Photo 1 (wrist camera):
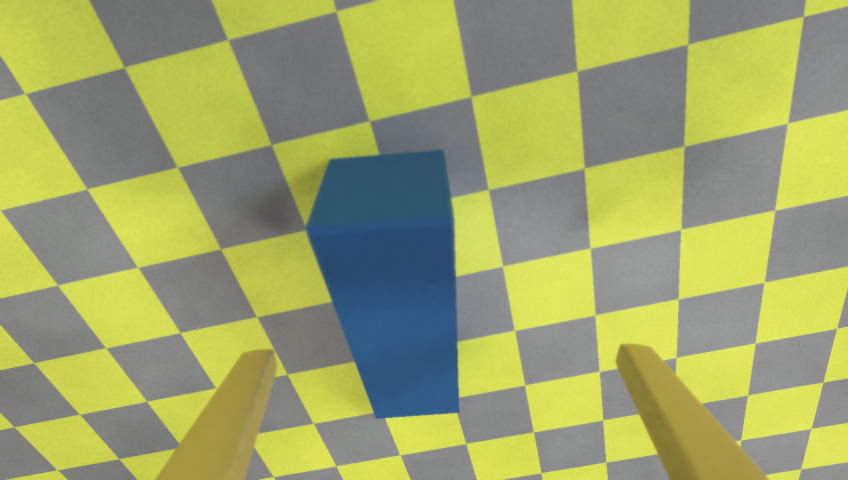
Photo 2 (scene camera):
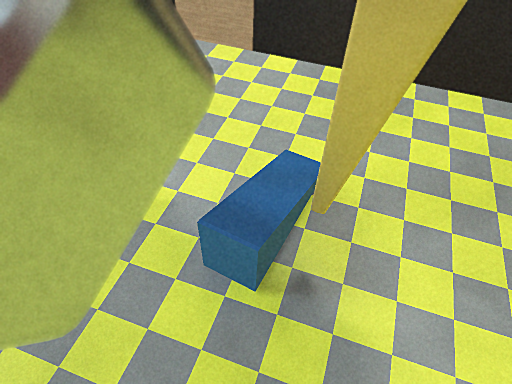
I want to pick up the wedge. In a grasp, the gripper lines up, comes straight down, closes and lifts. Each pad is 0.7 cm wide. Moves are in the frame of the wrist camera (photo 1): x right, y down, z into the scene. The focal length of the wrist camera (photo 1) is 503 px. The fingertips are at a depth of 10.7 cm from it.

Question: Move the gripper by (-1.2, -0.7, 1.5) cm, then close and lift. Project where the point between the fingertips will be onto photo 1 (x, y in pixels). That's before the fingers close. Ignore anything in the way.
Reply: (394, 314)

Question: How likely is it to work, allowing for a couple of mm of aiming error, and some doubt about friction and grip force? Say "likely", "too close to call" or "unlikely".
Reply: too close to call
